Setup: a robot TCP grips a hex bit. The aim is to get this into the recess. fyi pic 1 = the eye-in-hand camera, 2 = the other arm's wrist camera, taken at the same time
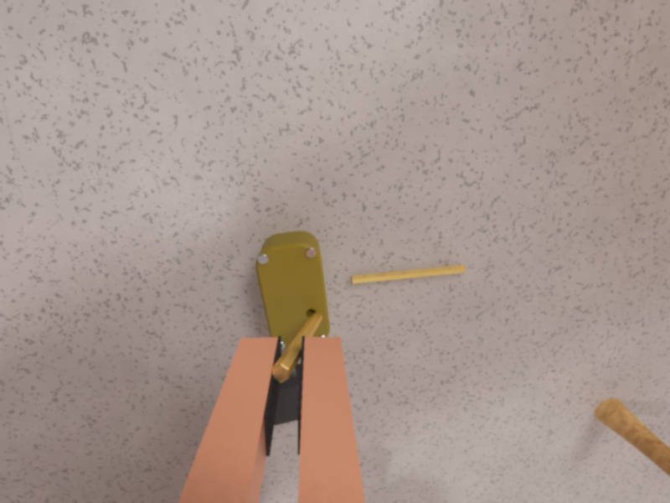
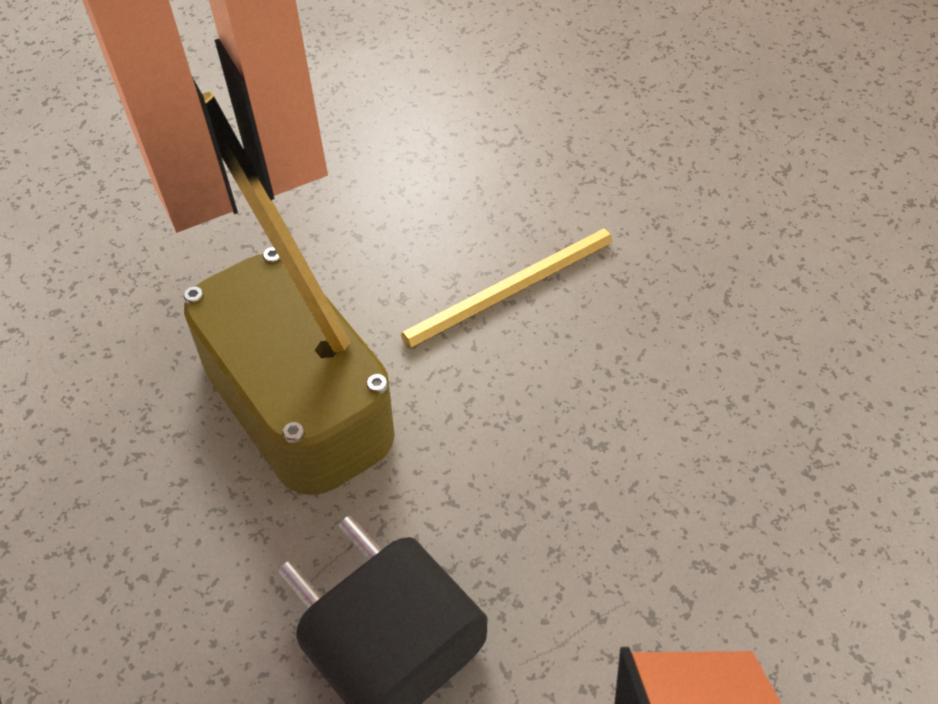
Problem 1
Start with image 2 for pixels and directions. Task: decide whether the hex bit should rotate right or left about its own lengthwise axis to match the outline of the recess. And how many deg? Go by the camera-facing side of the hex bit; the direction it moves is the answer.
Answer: 8° right
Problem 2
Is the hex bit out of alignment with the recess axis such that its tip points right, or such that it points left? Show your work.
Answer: Tip at (341, 345)
50 mm back along its center line: (259, 200)
If it were straight, that would be at (320, 218)
The difference has a component of 57.8 px left
At about 4.23 px/mm, that's 57.8 / 4.23 = 13.7 mm
Its back end leans asin(13.7 / 50) = 16° that way, so its tip points right
So: Right
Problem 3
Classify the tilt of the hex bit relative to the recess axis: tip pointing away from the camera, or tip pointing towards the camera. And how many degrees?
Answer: 15° towards
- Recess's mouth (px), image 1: (311, 313)
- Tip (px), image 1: (317, 316)
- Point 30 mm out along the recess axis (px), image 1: (312, 345)
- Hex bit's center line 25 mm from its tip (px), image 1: (310, 327)
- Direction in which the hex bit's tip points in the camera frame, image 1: [0.09, 0.00, 1.00]
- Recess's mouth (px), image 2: (326, 349)
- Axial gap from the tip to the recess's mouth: 1.0 mm
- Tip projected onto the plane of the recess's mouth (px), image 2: (341, 347)
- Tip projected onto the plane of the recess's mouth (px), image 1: (317, 315)
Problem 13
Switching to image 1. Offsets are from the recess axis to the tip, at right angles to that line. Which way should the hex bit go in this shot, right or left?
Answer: It should go left.
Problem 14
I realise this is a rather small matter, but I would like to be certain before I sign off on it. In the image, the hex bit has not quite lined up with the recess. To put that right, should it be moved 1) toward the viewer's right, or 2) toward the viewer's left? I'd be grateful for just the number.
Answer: 2
